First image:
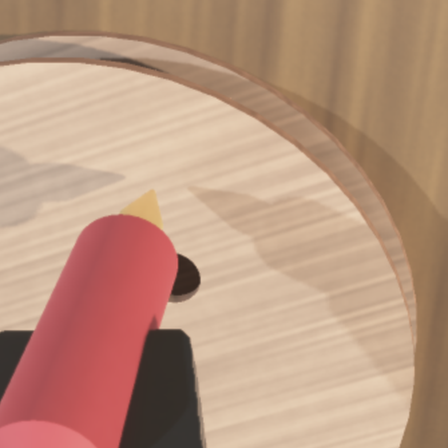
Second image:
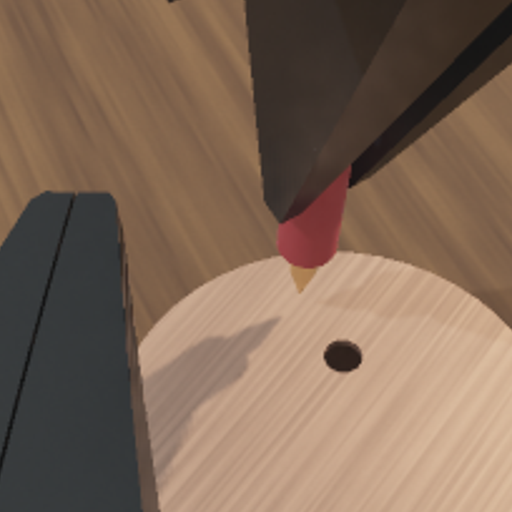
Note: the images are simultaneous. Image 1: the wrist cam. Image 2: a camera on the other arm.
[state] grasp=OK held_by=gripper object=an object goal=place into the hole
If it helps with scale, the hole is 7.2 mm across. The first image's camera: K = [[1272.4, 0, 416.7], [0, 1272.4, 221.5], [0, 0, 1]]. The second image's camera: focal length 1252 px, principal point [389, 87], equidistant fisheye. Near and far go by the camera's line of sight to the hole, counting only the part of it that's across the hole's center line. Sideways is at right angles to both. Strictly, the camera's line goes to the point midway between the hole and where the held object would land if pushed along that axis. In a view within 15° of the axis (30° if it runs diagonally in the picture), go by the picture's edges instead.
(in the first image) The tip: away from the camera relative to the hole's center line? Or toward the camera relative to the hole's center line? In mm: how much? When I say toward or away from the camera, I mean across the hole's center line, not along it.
Toward, 12.5 mm
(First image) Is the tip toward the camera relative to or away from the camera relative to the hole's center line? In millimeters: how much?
Toward, 12.5 mm
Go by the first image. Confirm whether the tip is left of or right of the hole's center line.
Left
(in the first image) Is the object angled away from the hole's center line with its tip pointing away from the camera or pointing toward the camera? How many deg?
Toward, 1 degree
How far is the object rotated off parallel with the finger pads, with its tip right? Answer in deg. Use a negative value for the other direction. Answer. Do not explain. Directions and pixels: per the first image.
0
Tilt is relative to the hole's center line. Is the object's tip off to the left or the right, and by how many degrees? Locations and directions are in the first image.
The left, 2°
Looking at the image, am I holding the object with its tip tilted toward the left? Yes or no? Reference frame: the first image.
Yes
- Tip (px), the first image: [152, 192]
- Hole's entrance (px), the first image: [171, 277]
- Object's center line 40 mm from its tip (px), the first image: [70, 402]
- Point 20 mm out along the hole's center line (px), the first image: [134, 368]
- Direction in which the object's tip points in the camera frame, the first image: [0.00, -0.48, 0.88]
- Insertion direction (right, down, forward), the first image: [0.03, -0.46, 0.89]
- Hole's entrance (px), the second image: [343, 356]
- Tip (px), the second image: [299, 291]
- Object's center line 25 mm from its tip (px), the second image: [311, 210]
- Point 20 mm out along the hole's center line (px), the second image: [350, 296]
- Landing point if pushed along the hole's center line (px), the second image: [299, 304]
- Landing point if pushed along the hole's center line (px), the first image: [160, 175]
